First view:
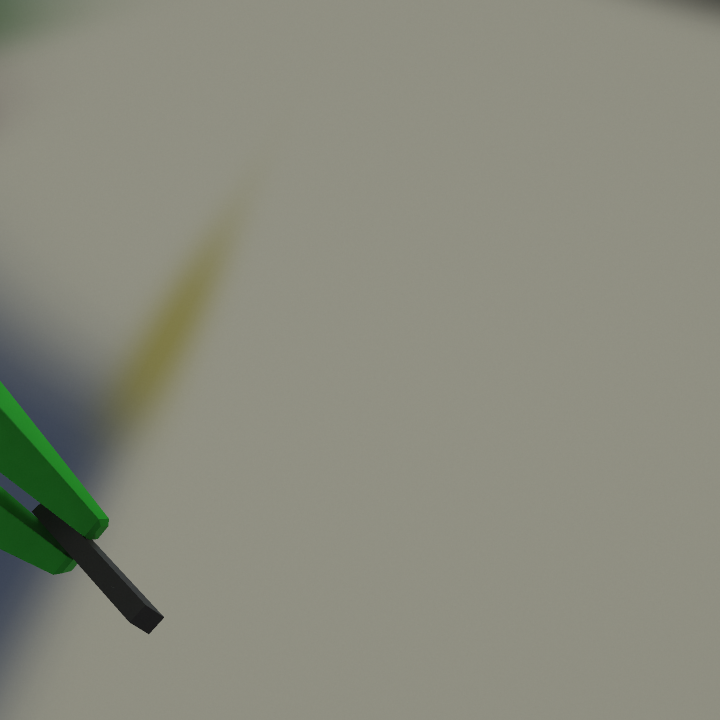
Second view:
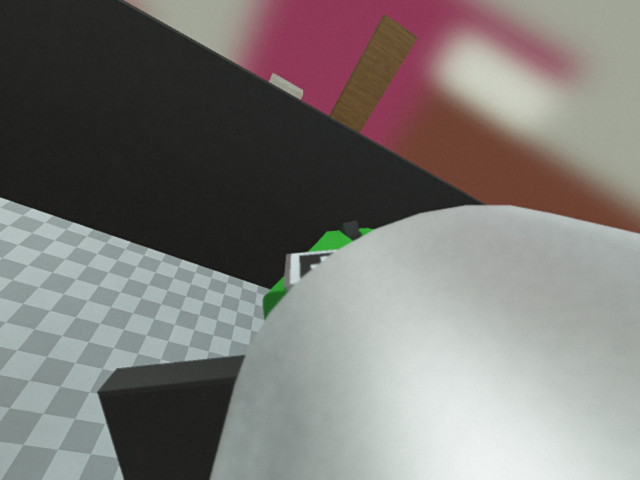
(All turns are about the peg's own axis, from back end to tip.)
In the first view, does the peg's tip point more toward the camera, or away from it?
Toward

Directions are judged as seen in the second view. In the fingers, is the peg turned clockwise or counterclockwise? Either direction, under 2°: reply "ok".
Counterclockwise
